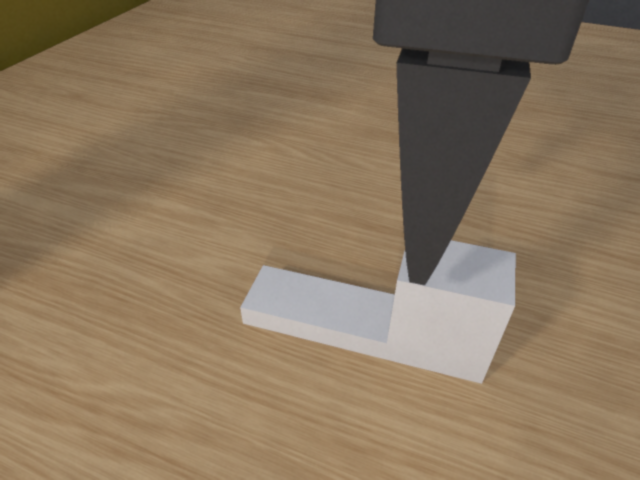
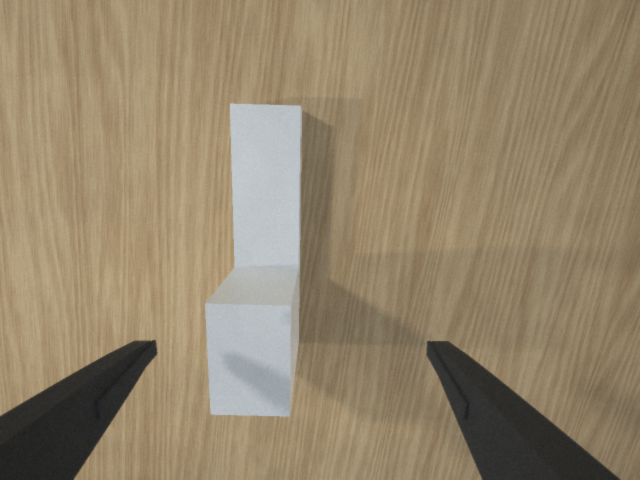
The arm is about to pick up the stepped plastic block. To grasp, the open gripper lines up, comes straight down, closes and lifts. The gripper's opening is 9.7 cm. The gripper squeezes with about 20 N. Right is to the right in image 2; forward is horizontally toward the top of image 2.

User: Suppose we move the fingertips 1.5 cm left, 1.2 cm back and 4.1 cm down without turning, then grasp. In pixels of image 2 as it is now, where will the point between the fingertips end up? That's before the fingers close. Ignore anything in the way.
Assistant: (268, 325)

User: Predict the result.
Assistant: It's held firmly, and lifts cleanly.

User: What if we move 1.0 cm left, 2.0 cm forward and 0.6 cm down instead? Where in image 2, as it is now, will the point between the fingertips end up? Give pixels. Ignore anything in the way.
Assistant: (265, 289)

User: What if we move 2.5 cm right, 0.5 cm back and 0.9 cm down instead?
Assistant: (358, 346)
